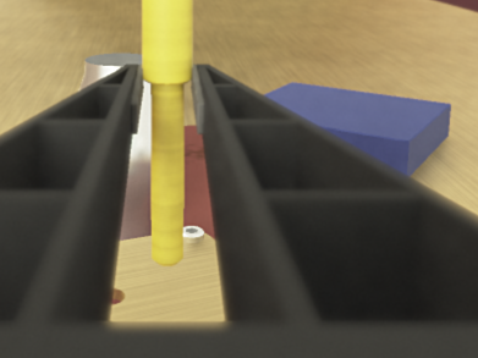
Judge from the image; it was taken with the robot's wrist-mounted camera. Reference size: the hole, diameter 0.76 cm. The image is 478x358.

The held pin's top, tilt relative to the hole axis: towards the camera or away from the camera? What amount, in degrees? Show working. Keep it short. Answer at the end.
If it were straight, the held pin would be seen about 63° from end-on
It's seen about 63° from end-on
Its top leans 63 - 63 = 0°
=> 0°
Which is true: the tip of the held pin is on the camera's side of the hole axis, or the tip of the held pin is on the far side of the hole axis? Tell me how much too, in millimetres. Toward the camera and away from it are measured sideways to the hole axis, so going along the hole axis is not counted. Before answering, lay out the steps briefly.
Tip at (167, 261), hole at (108, 296)
Gap along the axis ≈ 10.8 mm
Pushed straight in, it lands at (167, 307)
Its miss has a component of 11.8 px towards the camera
Scale that way ≈ 2.35 px/mm
Offset = 11.8 / 2.35 = 5.0 mm
=> camera's side, 5.0 mm
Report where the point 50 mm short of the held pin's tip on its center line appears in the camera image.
(167, 33)
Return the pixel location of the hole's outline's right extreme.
(125, 296)
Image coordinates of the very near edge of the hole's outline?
(107, 305)
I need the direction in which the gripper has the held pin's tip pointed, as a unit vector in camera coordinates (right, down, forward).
[0.00, 0.98, 0.20]
